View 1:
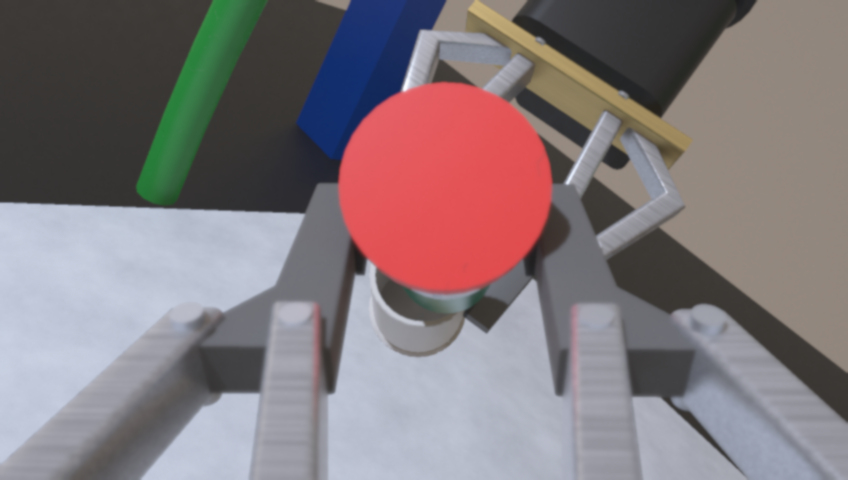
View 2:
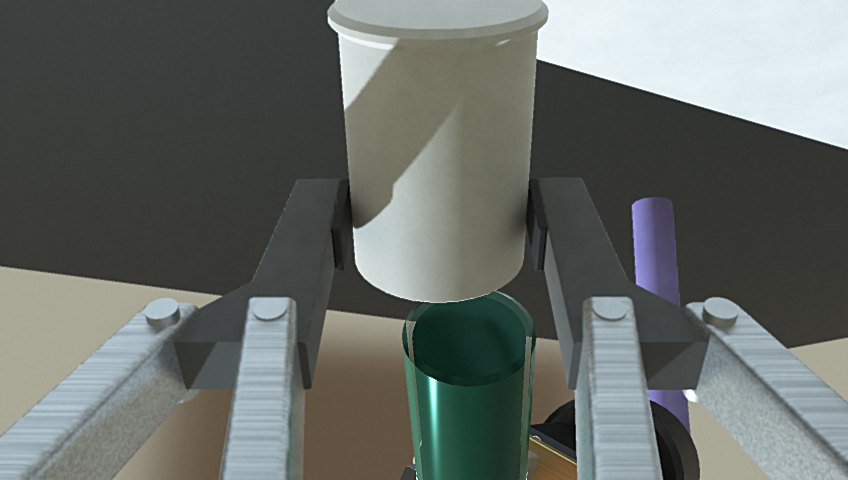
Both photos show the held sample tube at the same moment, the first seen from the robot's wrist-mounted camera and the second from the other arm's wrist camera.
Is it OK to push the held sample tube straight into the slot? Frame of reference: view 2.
No. Swing the held sample tube's rear end 10 deg to the near side, pivoting on its leading end. Shift the held sample tube 6 mm left and 2 mm to the far side. Then guide it straight in.
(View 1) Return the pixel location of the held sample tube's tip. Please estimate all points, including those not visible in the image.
[446, 265]
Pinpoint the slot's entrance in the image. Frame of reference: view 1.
[422, 274]
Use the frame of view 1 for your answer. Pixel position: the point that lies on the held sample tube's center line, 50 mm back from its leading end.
[445, 237]
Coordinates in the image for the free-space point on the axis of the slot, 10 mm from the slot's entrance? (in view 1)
[424, 265]
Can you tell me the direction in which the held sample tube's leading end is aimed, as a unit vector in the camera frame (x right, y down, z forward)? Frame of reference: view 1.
[0.03, 0.16, 0.99]
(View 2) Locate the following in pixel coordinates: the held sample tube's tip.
[468, 329]
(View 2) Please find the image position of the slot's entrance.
[439, 254]
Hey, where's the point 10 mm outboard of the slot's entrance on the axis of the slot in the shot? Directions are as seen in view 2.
[439, 295]
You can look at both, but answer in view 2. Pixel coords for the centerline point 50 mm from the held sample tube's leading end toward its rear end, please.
[471, 465]
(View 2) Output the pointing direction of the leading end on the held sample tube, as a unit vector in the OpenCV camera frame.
[-0.05, -0.76, -0.65]
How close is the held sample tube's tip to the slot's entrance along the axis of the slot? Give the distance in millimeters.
17 mm
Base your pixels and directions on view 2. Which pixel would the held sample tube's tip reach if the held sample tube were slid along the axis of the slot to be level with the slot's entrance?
[470, 260]
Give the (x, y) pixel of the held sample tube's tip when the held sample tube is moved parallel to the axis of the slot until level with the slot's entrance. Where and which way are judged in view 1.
[442, 280]
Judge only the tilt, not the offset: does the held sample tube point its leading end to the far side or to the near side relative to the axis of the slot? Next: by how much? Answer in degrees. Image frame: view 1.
far side, 10 deg
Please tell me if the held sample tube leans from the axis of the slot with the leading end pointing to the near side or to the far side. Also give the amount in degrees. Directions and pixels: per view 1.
far side, 10 deg
